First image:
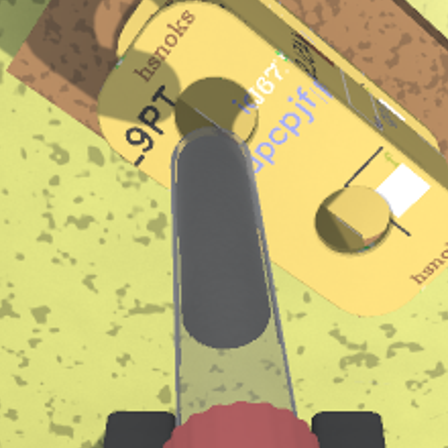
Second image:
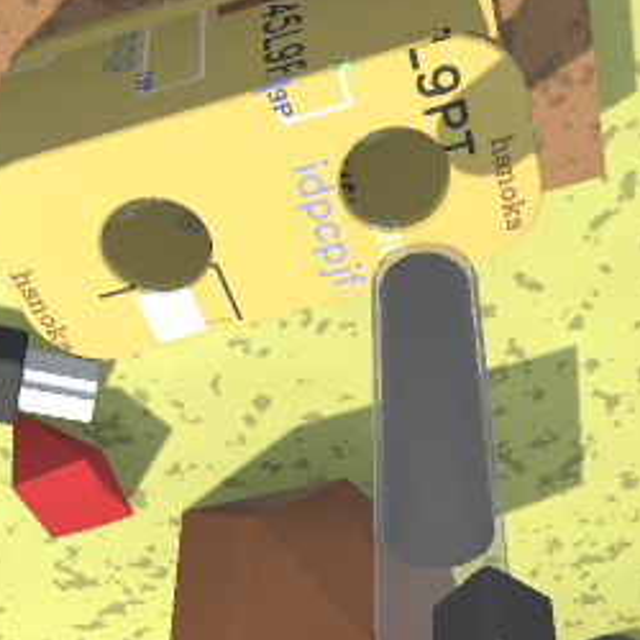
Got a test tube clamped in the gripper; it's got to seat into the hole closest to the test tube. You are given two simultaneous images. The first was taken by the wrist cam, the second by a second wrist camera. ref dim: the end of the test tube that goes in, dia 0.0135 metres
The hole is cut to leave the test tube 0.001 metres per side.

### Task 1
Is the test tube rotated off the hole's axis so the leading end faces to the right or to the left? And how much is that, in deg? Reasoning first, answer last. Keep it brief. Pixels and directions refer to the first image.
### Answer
Leading end at [211, 161]
50 mm back along its center line: [230, 359]
If it were straight, that would be at [198, 345]
The difference has a component of 33.6 px to the right
At about 8.32 px/mm, that's 33.6 / 8.32 = 4.0 mm
Its rear end leans asin(4.0 / 50) = 5° that way, so its leading end points to the left
Answer: 5° left
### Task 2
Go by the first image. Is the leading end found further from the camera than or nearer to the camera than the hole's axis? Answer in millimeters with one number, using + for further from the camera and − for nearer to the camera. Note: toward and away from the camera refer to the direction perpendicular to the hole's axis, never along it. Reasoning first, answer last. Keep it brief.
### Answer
The first image: leading end at [211, 161], hole at [215, 118]
The second image: leading end at [424, 281], hole at [396, 181]
Let g be the gap along the axis, d the offset away from the first image's camera, and s the offset to the right in the first image
s ≈ -0.1 mm
In the first image it looks 6.9 mm out along the axis: 0.39 g + 0.92 d = 6.9
In the second image it looks 12.5 mm out along the axis: 0.52 g - 0.67 d + 0.52 s = 12.5
Solving: g = 21.9 mm, d = -1.8 mm
Answer: -1.8
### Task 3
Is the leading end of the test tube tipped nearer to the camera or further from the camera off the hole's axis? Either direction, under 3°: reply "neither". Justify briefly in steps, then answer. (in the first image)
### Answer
Leading end at [211, 161]
50 mm back along its center line: [230, 359]
If it were straight, that would be at [198, 345]
The difference has a component of 12.2 px further from the camera
At about 6.55 px/mm, that's 12.2 / 6.55 = 1.9 mm
Its rear end leans asin(1.9 / 50) = 2° that way, so its leading end points nearer to the camera
Answer: neither
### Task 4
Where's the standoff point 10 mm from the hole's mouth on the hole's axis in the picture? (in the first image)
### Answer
[213, 141]
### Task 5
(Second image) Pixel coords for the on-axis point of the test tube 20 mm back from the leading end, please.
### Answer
[430, 391]
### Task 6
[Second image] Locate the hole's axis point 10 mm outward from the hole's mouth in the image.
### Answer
[404, 222]
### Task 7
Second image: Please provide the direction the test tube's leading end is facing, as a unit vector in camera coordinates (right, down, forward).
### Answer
[-0.03, -0.80, 0.61]
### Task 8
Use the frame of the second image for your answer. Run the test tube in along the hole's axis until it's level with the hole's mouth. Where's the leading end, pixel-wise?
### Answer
[405, 187]
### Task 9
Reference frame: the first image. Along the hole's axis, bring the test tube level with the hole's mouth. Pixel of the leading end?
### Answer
[214, 110]
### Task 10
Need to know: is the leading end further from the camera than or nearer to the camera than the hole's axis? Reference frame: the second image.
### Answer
further
